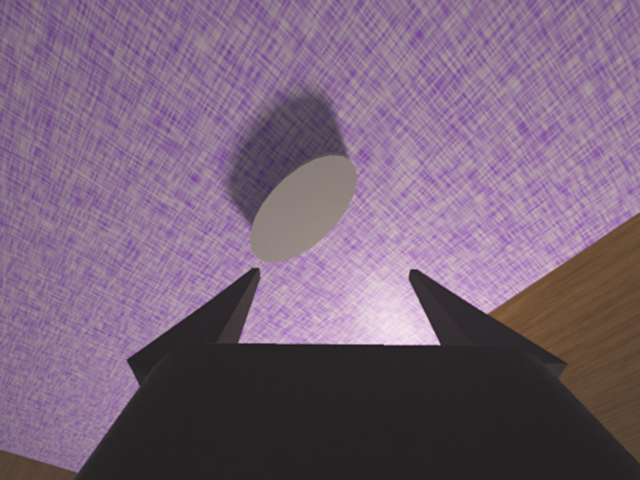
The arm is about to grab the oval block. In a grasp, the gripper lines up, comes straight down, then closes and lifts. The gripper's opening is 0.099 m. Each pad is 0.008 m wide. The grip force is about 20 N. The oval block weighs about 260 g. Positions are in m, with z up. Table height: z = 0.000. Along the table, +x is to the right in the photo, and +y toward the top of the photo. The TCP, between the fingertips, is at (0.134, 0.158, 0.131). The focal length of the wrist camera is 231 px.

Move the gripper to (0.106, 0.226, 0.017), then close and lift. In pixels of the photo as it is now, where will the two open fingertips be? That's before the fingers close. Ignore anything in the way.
(252, 150) and (352, 151)

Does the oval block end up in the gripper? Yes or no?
No

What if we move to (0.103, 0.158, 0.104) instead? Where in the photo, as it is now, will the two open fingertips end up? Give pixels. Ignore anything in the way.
(228, 252) and (356, 253)

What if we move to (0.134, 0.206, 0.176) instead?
(220, 231) and (467, 233)
